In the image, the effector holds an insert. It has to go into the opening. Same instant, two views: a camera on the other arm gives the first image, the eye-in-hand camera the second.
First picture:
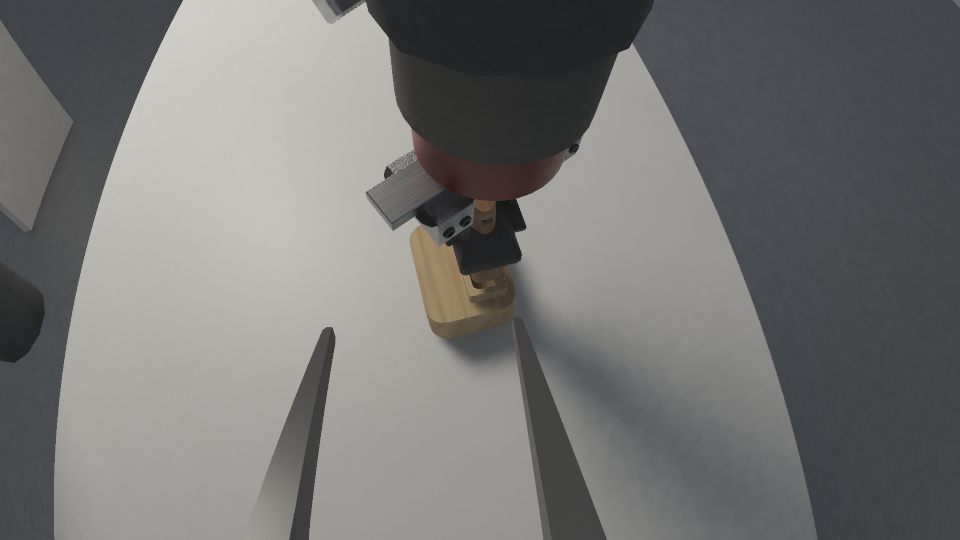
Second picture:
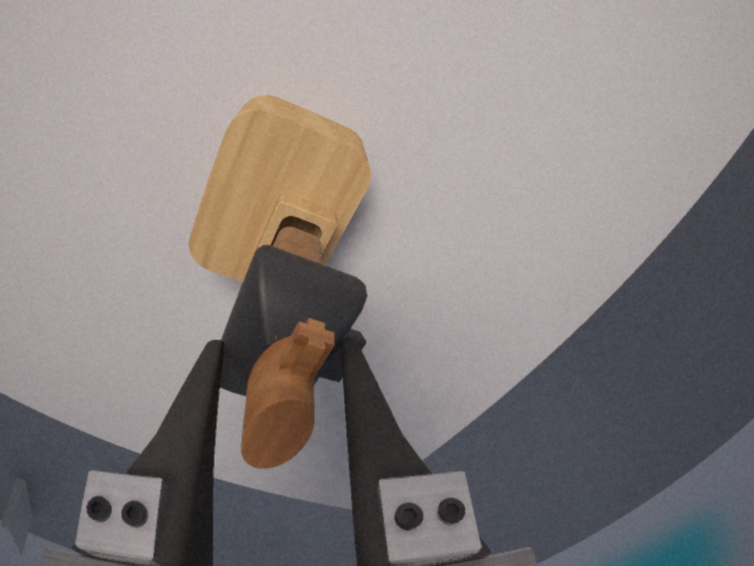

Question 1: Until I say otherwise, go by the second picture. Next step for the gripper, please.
It's lined up and straight, so guide it straight in.

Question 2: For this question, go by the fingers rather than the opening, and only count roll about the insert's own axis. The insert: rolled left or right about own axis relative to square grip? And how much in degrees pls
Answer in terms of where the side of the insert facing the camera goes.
24 deg right

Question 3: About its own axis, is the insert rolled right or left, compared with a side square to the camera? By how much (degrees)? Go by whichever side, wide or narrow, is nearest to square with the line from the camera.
17 deg right

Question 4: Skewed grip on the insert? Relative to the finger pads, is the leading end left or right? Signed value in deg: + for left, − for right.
0
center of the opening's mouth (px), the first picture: [480, 265]
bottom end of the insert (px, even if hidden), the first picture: [480, 260]
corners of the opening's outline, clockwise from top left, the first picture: [461, 247], [487, 241], [500, 284], [473, 290]
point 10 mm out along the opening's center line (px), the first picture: [480, 257]
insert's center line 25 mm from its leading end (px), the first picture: [479, 238]
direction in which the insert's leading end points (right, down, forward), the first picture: [0.02, 0.46, 0.89]
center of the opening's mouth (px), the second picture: [289, 253]
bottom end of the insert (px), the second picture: [288, 262]
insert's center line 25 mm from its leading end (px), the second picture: [284, 305]
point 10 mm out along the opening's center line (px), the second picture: [288, 268]
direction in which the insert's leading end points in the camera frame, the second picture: [-0.11, -0.59, 0.80]
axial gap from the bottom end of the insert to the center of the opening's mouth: 6.4 mm
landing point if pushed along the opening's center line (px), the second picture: [289, 252]
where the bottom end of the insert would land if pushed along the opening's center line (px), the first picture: [480, 265]
